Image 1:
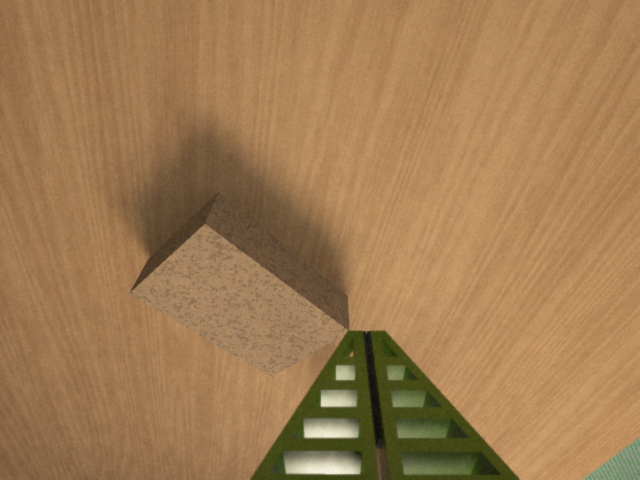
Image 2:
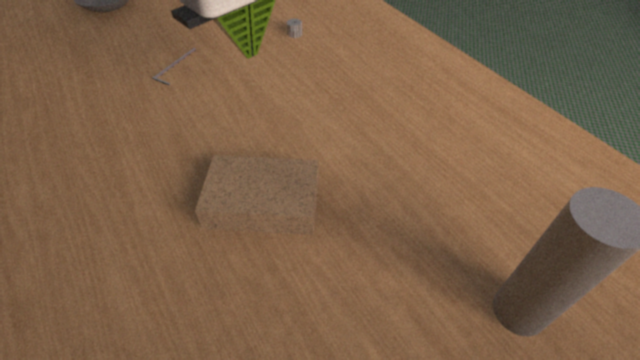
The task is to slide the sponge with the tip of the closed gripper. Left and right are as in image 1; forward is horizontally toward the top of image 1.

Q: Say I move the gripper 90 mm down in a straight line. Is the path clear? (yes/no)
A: yes
